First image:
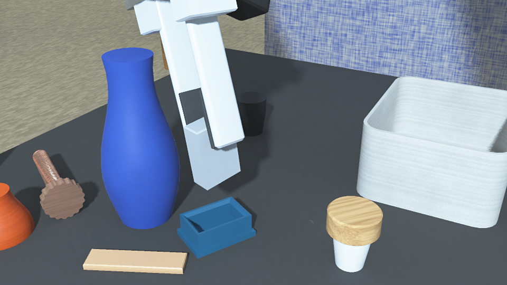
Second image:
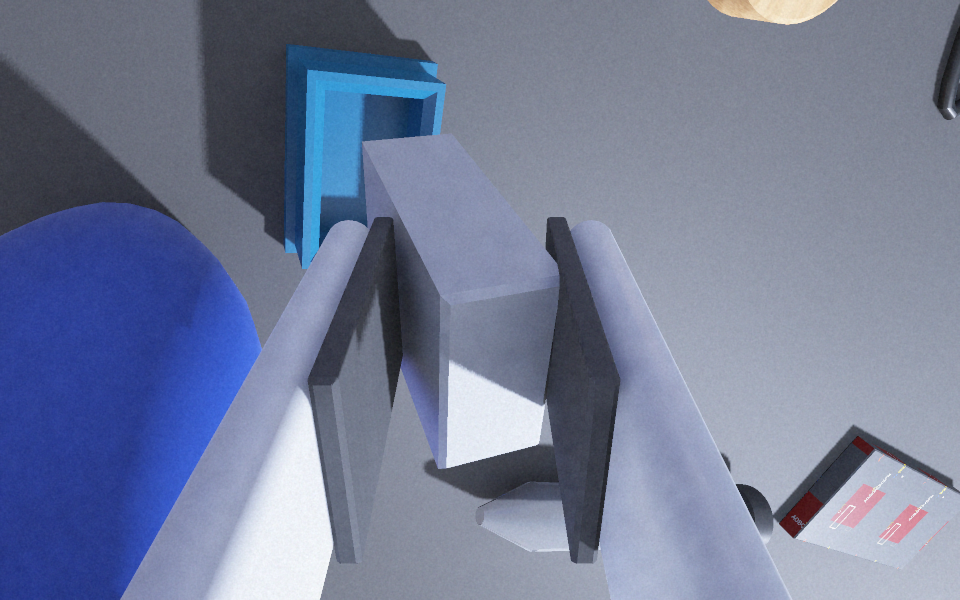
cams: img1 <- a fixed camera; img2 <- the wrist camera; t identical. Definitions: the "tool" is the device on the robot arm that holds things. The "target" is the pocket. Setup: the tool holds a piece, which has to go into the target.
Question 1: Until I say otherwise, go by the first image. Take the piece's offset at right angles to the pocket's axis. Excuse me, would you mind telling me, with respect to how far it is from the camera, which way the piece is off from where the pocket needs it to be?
Too far from the camera
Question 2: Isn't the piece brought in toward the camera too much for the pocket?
No
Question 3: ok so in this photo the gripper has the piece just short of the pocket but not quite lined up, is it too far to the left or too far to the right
too far to the right
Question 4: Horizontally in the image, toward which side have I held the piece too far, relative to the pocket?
The right.
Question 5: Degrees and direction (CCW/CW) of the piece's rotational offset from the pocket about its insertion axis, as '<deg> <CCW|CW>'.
9 CCW
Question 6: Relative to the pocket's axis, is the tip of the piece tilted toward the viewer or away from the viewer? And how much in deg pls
Away, 3°
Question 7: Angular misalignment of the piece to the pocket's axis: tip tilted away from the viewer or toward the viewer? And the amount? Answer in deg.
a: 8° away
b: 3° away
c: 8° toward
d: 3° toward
b
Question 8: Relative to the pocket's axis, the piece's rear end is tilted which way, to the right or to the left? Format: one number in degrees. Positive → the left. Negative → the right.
6
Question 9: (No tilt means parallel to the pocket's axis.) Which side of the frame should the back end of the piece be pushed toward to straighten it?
Right
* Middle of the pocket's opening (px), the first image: (215,214)
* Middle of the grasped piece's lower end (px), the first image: (217,177)
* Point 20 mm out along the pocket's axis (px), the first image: (214,188)
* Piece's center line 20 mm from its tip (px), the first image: (213,150)
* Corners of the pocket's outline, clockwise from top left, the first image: (186,215), (229,200), (244,214), (200,230)
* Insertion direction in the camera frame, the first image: [0.00, 0.89, 0.46]
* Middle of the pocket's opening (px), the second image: (371,179)
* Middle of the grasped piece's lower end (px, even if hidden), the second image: (408,214)
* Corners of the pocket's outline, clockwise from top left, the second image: (326,92), (426,101), (409,252), (320,252)
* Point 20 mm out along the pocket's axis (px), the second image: (396,214)
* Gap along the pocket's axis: 27.5 mm
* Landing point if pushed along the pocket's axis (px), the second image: (371,164)
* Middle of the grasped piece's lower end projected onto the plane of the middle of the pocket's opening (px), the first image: (219,213)
